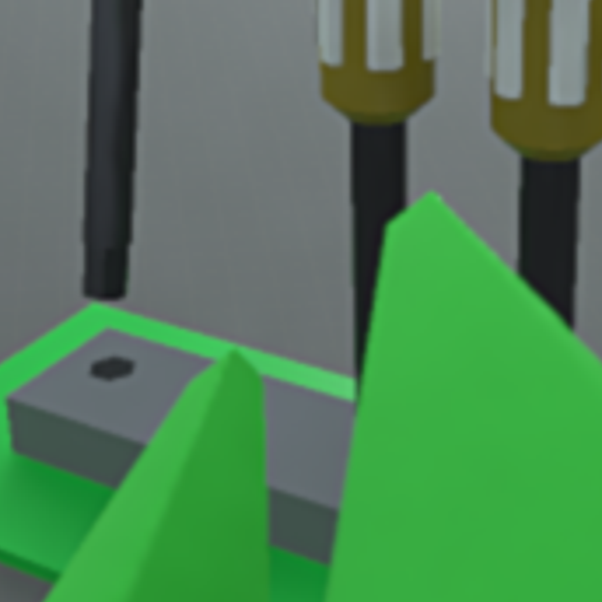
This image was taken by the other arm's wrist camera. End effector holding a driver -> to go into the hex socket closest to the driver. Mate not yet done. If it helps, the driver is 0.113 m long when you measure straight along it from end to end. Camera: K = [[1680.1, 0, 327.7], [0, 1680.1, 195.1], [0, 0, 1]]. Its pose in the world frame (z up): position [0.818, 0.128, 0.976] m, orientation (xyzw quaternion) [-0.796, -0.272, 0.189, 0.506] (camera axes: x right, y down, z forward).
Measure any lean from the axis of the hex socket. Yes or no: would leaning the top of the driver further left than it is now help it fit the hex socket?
yes
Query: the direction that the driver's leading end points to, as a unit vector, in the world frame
[0.03, -0.19, -0.98]
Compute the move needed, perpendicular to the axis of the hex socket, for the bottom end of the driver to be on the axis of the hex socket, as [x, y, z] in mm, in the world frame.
[0.0, 0.0, 0.0]
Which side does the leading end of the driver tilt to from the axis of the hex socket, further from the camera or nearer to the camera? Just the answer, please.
Nearer
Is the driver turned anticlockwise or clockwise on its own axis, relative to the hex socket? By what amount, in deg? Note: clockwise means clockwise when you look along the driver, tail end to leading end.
Can't tell exactly from this view: somewhere between 19° clockwise and 14° anticlockwise. A closer look or another angle would help.
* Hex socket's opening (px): (112, 368)
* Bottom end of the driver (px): (105, 295)
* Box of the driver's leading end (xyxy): [85, 288, 124, 301]
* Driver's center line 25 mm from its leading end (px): (110, 159)
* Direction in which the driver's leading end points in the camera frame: [-0.07, 0.96, 0.25]
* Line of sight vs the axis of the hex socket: 60°
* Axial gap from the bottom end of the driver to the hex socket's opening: 1.5 cm
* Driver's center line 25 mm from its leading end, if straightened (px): (93, 167)
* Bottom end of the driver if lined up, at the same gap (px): (105, 295)
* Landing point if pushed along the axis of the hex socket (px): (112, 368)
